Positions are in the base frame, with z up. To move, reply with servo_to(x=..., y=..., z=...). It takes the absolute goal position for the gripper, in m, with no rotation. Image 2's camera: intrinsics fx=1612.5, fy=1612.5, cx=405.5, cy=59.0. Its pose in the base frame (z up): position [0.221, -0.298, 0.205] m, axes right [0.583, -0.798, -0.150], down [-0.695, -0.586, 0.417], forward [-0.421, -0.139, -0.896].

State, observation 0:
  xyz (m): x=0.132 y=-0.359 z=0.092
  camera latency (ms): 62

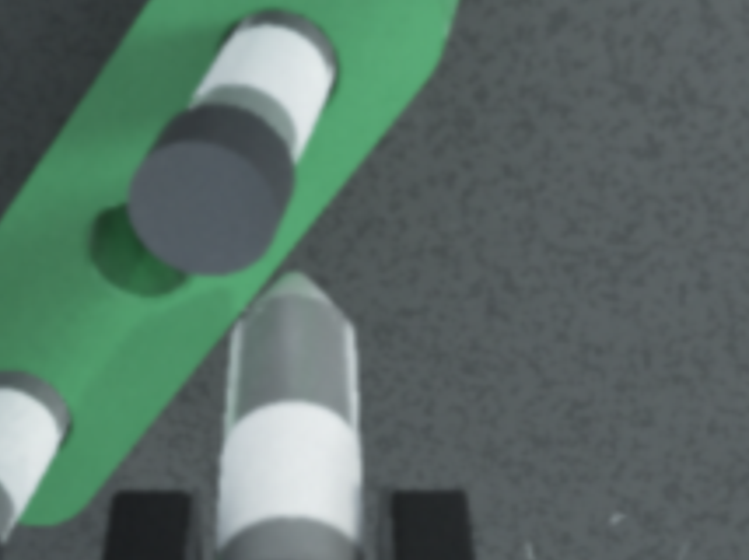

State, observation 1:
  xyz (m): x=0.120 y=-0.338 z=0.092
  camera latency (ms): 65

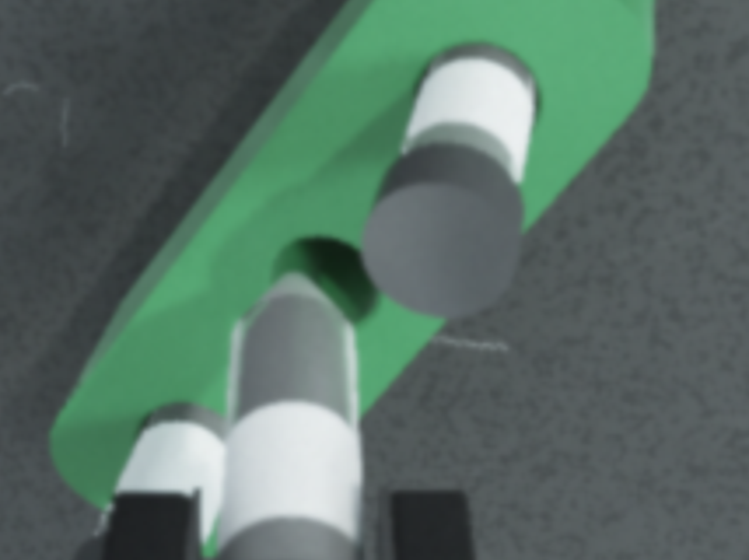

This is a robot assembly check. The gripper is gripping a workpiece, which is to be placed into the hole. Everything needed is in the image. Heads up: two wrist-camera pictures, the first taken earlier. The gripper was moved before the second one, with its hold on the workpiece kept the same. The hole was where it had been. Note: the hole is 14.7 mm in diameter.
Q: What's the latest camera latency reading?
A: 65 ms
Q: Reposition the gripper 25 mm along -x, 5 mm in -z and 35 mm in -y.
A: servo_to(x=0.095, y=-0.373, z=0.087)
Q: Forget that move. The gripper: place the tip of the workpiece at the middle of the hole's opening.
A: servo_to(x=0.109, y=-0.345, z=0.072)
